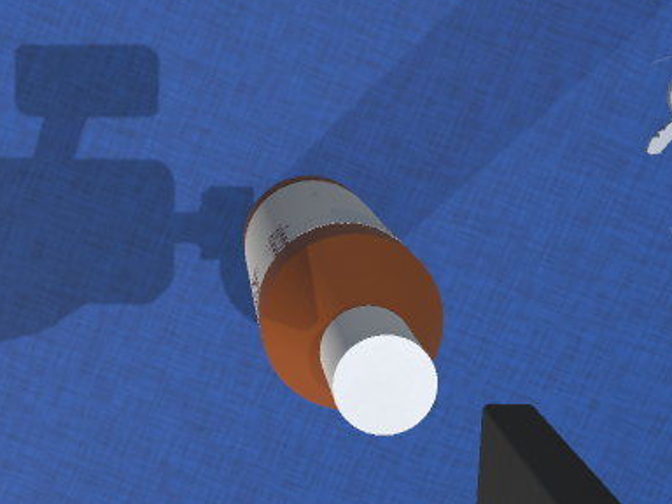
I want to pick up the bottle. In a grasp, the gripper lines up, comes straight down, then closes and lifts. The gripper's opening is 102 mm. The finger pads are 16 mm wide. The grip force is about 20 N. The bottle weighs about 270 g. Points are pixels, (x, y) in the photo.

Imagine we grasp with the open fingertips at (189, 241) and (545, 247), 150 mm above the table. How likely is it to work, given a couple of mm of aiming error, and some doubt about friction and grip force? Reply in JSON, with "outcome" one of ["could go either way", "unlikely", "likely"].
{"outcome": "unlikely"}
